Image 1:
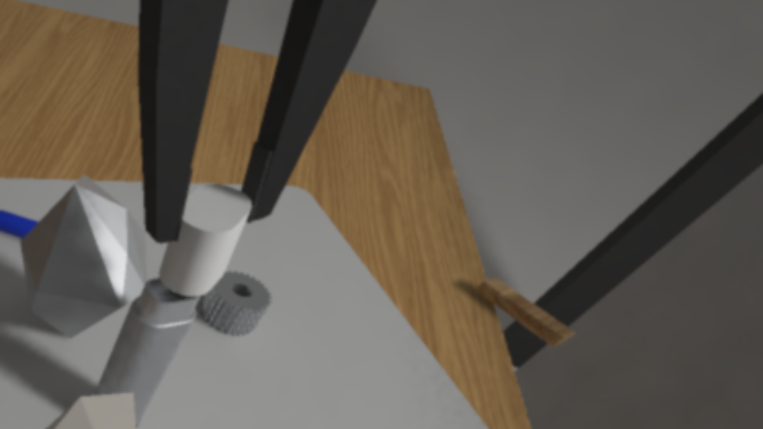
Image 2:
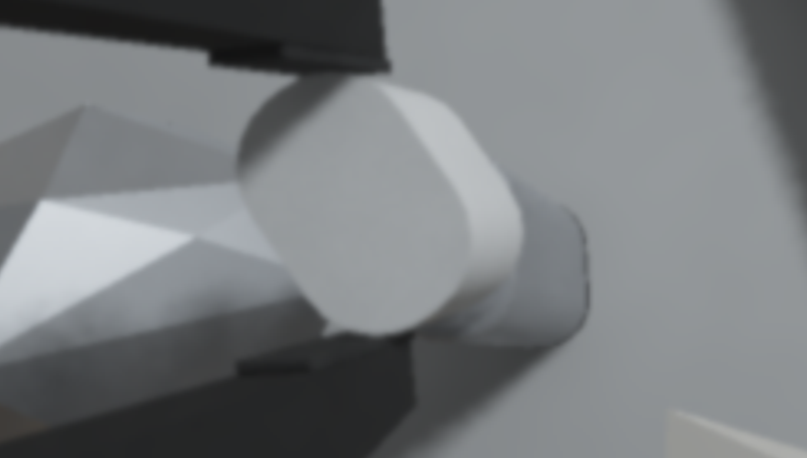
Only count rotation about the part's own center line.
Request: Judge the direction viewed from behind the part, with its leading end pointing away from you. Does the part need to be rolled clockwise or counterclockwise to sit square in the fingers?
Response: clockwise

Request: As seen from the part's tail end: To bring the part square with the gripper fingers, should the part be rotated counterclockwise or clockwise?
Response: clockwise
